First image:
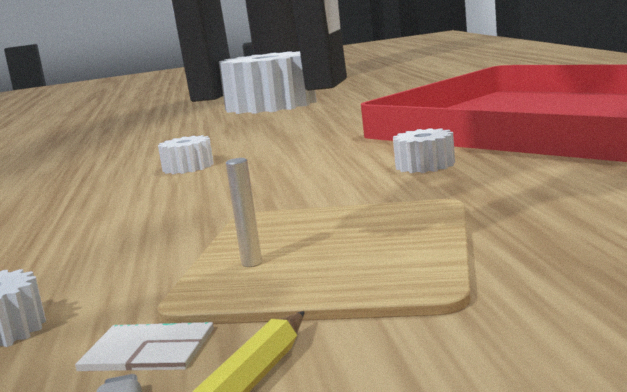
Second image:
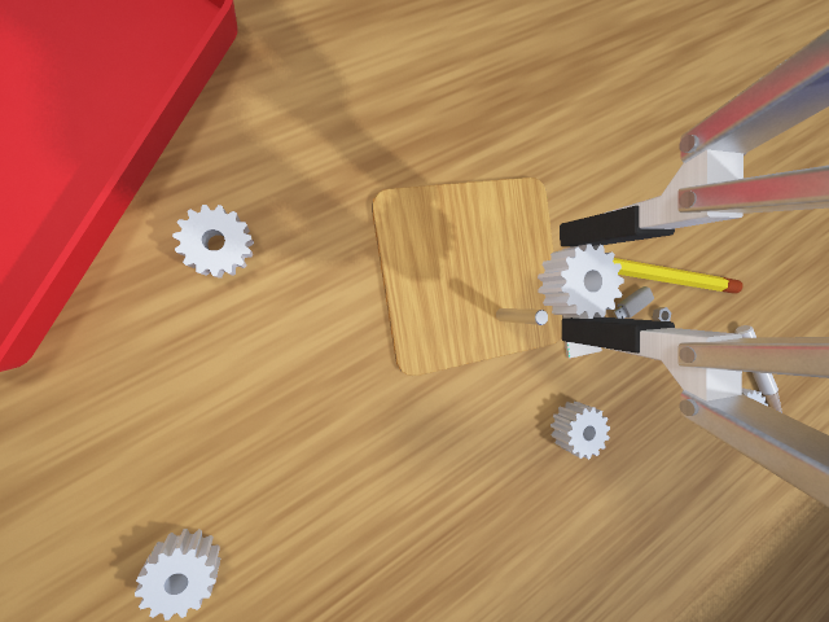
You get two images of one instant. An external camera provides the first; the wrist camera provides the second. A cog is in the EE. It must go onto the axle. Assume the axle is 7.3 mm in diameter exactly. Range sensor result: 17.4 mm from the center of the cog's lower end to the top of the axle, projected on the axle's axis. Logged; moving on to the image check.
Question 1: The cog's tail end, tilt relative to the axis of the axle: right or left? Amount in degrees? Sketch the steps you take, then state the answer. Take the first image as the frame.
Leading end at [271, 105]
10 mm back along its center line: [267, 74]
If it were straight, that would be at [266, 74]
The difference has a component of 0.8 px right
At about 3.17 px/mm, that's 0.8 / 3.17 = 0.3 mm
Its tail end leans asin(0.3 / 10) = 2° that way, so its leading end points left
Answer: 2° right
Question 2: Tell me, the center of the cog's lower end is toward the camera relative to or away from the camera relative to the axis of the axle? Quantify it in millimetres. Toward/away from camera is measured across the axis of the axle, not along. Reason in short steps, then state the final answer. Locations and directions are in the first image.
The first image: leading end at [271, 105], axle at [236, 160]
The second image: leading end at [567, 283], axle at [542, 317]
Let g be the gap along the axis, d the offset away from the first image's camera, and s the offset to the right in the first image
s ≈ 13.7 mm
In the first image it looks 15.6 mm out along the axis: 0.98 g + 0.21 d - 0.01 s = 15.6
In the second image it looks 9.3 mm out along the axis: 0.58 g - 0.71 d - 0.39 s = 9.3
Solving: g = 17.4 mm, d = -6.4 mm
Answer: 6.4 mm toward
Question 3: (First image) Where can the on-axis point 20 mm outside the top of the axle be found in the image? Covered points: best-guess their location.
[227, 100]
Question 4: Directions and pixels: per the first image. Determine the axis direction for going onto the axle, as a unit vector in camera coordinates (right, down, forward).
[0.12, 0.96, 0.27]
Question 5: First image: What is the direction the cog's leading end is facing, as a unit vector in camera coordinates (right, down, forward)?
[0.10, 0.96, 0.25]
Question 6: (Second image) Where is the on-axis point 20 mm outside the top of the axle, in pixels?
[571, 319]
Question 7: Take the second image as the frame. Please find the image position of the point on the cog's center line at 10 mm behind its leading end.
[583, 281]
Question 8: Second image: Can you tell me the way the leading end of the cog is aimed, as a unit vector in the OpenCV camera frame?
[-0.29, -0.01, 0.96]
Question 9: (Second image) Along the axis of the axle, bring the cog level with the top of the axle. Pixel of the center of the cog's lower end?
[542, 284]
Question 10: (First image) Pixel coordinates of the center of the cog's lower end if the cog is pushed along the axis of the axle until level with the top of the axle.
[278, 158]
